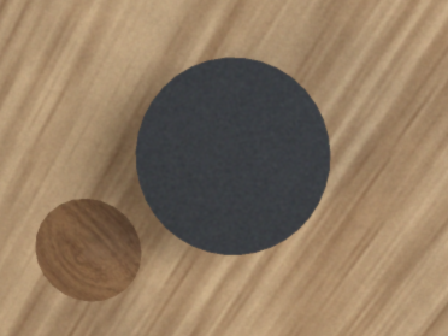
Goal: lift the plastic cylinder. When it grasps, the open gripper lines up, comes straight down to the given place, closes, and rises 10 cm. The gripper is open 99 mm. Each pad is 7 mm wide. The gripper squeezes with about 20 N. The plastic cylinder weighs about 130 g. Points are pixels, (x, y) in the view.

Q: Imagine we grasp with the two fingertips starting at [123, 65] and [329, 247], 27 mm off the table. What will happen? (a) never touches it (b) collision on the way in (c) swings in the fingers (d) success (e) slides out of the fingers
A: d
